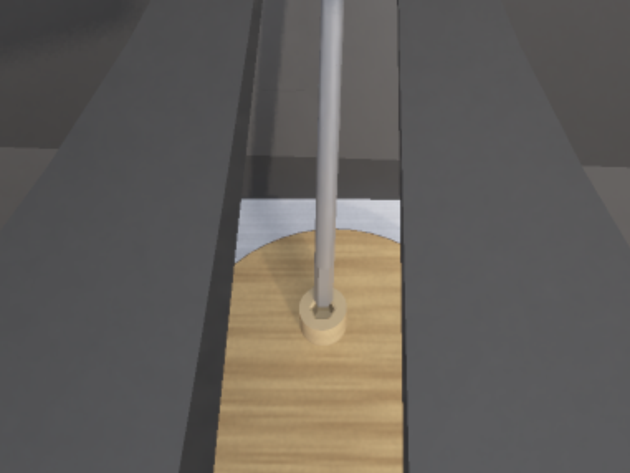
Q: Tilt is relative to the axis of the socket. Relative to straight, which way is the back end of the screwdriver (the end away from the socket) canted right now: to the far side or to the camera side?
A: Far side

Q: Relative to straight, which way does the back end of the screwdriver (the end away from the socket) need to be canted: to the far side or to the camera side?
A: Camera side

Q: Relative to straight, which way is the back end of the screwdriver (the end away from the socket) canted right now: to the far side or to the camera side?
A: Far side

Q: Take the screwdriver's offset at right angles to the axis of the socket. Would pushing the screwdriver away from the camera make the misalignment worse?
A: Yes

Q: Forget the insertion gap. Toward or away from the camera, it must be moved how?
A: Toward the camera

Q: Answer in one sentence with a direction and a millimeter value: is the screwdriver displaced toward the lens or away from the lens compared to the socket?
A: It is displaced 1.2 mm away from the lens.

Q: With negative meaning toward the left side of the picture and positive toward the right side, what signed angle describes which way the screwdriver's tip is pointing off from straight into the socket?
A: -3°

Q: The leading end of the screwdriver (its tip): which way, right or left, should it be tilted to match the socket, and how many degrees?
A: Right, 3°

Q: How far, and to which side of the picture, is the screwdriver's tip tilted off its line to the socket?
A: 3° to the left
